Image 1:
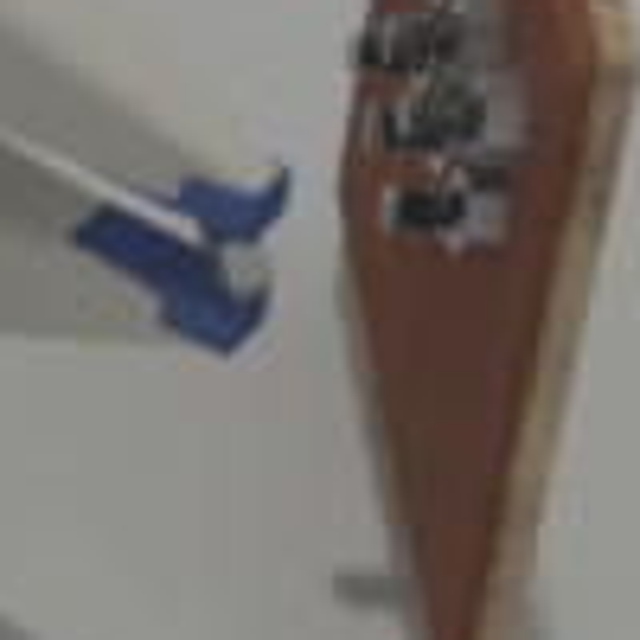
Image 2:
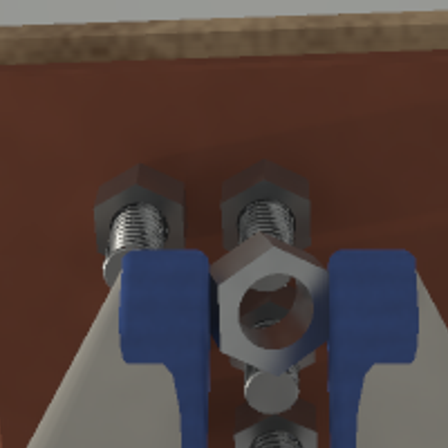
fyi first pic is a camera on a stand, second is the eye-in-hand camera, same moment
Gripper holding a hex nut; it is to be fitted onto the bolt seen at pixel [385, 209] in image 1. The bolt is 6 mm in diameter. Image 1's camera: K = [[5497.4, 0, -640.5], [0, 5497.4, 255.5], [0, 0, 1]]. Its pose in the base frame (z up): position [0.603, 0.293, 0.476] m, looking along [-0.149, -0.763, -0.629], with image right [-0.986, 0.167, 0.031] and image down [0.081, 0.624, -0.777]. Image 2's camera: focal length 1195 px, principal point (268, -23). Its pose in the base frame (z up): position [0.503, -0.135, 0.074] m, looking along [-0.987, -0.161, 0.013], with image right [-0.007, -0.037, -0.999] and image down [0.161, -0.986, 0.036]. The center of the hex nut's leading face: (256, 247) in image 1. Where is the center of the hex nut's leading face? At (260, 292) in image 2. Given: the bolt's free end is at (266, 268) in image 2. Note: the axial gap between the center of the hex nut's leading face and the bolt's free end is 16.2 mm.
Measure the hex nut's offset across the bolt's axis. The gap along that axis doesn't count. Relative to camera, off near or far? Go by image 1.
Near

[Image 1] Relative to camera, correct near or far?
Far

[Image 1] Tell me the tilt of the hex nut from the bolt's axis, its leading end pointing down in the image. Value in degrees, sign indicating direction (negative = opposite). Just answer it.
-21.0

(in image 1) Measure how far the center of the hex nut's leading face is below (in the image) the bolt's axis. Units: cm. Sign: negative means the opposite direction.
0.50
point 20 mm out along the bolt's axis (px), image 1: (215, 204)
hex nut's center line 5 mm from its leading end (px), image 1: (216, 262)
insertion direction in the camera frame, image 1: [1.00, 0.03, 0.01]
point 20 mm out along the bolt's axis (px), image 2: (265, 398)
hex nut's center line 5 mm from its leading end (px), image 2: (275, 311)
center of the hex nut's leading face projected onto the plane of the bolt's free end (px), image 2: (262, 198)
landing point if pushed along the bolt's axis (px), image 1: (395, 252)

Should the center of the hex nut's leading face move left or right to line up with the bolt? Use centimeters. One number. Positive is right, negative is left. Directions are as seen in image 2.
0.05

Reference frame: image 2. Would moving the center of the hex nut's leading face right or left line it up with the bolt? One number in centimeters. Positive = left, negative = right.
-0.05
